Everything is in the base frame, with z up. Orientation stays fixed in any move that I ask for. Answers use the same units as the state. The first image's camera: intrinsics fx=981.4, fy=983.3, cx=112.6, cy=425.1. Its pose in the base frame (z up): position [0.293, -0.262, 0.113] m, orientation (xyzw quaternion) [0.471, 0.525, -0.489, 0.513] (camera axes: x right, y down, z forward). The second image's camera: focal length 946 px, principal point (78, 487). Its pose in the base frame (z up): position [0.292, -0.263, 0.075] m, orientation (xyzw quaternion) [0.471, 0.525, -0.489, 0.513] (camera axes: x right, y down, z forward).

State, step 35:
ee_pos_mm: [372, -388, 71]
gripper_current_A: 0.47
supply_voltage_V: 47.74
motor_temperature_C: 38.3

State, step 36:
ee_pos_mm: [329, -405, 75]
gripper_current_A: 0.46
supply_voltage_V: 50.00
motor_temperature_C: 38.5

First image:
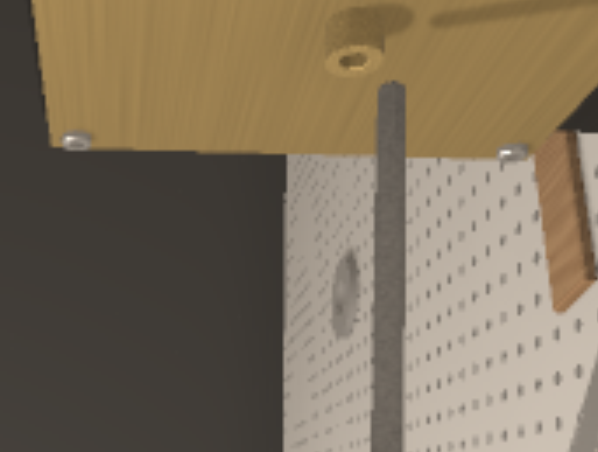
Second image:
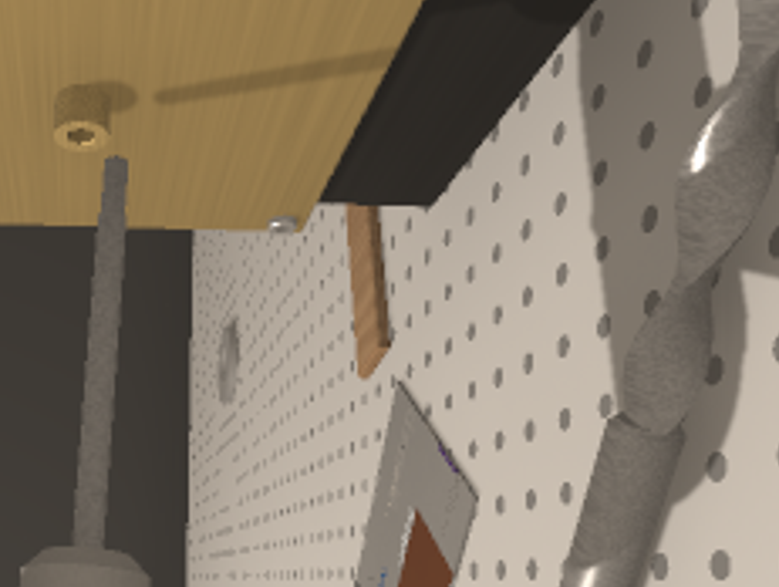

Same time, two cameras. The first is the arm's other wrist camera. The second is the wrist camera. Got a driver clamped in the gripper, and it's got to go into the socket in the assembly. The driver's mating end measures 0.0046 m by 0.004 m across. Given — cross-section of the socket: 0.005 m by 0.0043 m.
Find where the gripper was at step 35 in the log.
[372, -388, 71]
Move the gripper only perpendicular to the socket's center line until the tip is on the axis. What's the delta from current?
[0, 0, 6]
